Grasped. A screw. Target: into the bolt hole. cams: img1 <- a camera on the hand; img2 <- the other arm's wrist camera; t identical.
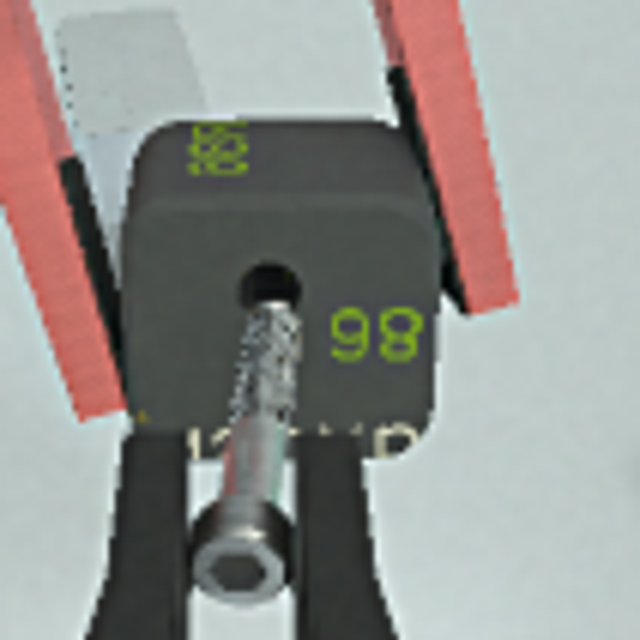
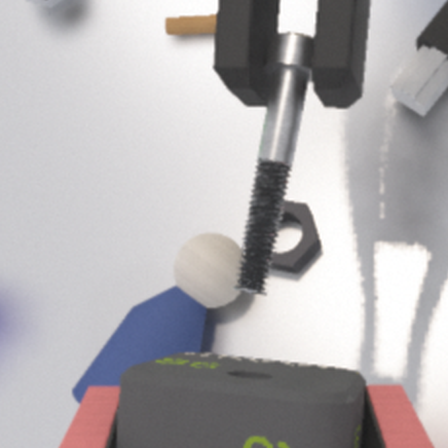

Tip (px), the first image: [274, 323]
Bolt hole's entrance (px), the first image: [269, 291]
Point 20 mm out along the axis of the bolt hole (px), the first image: [273, 399]
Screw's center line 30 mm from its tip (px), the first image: [242, 542]
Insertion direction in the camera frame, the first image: [0.00, -0.49, 0.87]
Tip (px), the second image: [250, 292]
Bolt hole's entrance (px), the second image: [250, 375]
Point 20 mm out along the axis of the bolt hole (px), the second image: [261, 229]
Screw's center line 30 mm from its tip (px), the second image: [292, 67]
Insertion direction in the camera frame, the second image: [-0.07, 0.99, 0.10]
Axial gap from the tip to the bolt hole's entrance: 11.4 mm
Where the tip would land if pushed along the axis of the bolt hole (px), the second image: [243, 377]
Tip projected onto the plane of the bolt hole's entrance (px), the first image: [272, 266]
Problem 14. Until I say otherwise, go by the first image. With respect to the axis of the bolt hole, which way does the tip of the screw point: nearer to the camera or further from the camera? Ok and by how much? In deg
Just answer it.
Nearer, 4 degrees
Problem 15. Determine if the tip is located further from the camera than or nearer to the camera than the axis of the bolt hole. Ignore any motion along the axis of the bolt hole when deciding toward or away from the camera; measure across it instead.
Nearer
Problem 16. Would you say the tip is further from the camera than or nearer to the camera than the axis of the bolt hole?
Nearer
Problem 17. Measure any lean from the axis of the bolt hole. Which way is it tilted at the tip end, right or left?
right
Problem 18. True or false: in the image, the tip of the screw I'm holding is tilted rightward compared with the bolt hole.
True
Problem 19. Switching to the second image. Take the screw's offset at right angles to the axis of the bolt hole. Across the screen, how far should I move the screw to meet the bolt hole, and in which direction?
0.9 mm to the right
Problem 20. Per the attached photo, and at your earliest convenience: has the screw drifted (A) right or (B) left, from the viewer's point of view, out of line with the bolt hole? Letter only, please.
B
